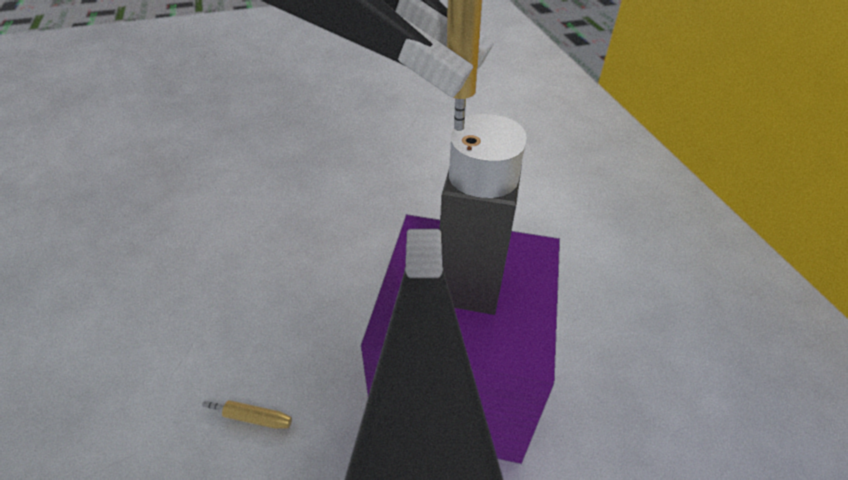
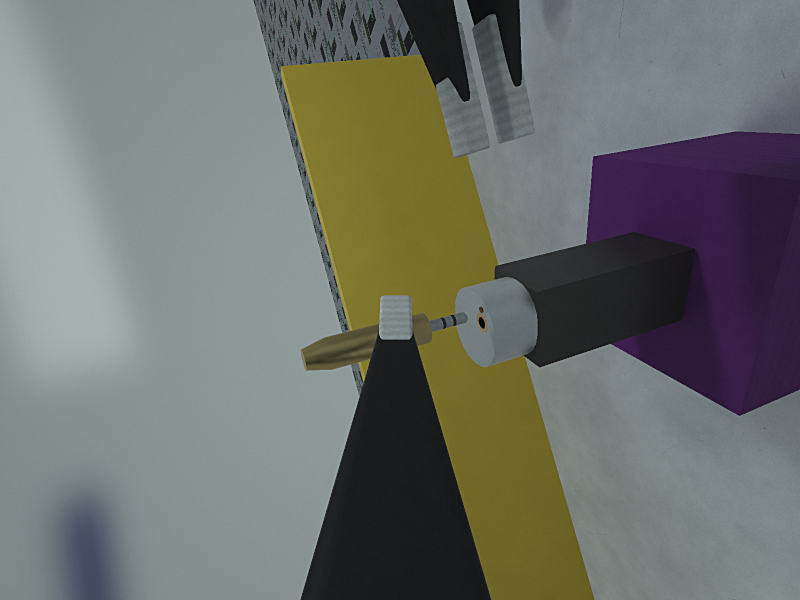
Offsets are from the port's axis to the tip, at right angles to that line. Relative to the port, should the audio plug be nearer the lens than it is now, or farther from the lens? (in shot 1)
Farther
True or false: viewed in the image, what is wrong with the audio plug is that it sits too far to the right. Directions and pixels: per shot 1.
False
